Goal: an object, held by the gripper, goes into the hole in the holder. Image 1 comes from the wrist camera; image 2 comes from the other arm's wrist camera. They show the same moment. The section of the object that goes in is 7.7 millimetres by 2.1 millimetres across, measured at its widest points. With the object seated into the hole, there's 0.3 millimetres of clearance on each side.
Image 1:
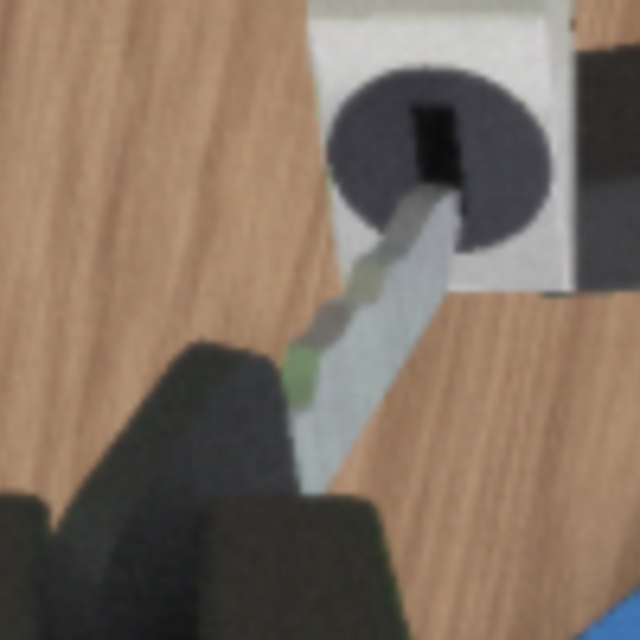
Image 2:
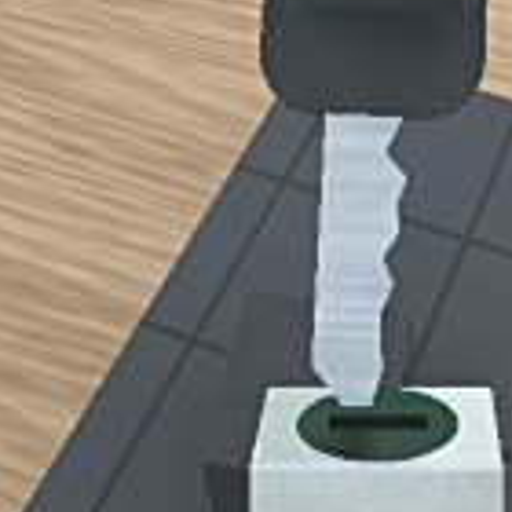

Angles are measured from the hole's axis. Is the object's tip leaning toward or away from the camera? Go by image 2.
It's leaning toward the camera.
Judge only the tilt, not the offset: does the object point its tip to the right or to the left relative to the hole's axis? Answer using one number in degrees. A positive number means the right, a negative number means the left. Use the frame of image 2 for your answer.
-3
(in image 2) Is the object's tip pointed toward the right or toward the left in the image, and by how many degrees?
Toward the left, 3°
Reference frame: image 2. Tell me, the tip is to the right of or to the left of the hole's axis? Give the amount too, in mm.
1.8 mm left
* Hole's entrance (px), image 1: (438, 160)
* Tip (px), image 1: (441, 203)
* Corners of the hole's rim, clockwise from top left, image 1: (410, 102), (454, 102), (467, 217), (423, 216)
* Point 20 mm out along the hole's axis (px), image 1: (417, 399)
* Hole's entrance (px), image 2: (378, 423)
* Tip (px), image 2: (356, 404)
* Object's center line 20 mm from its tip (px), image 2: (367, 160)
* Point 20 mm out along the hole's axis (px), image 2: (377, 187)
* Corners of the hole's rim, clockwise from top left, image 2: (329, 415), (427, 415), (427, 430), (327, 430)
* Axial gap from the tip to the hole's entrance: 1.7 mm
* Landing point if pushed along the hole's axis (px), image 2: (356, 423)
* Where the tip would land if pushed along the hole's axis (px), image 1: (443, 185)
